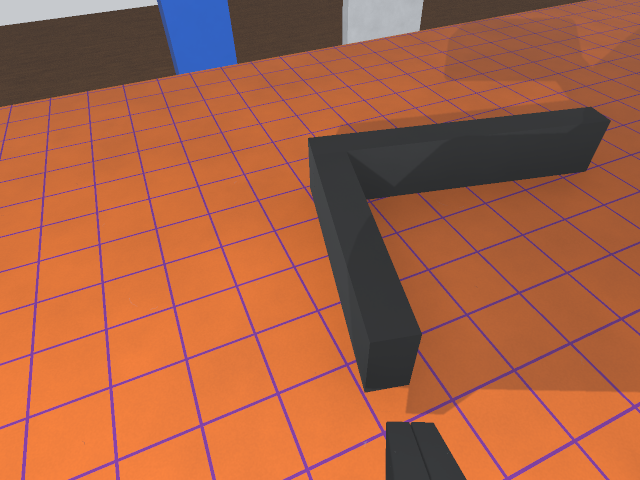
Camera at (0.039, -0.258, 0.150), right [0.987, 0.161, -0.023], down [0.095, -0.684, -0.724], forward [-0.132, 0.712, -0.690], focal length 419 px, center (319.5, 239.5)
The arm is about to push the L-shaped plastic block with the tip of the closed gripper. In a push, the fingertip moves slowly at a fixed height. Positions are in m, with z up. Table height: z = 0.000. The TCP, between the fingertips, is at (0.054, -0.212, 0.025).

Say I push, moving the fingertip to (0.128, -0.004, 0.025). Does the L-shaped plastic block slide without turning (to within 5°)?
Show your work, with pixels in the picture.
The push goes from (409, 455) to (537, 116).
In the picture, it goes mostly up.
The center of mass is at (420, 188). Projected to the push's height, it's at (423, 175).
The push's line passes right of the center of mass.
Pushing up, right of the center of mass, turns it counterclockwise.
Answer: No.

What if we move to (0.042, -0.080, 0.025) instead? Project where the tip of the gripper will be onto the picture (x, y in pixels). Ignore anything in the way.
(388, 178)

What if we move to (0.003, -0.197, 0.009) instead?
(255, 402)

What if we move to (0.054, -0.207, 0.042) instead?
(417, 410)

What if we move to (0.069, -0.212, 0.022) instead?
(464, 468)
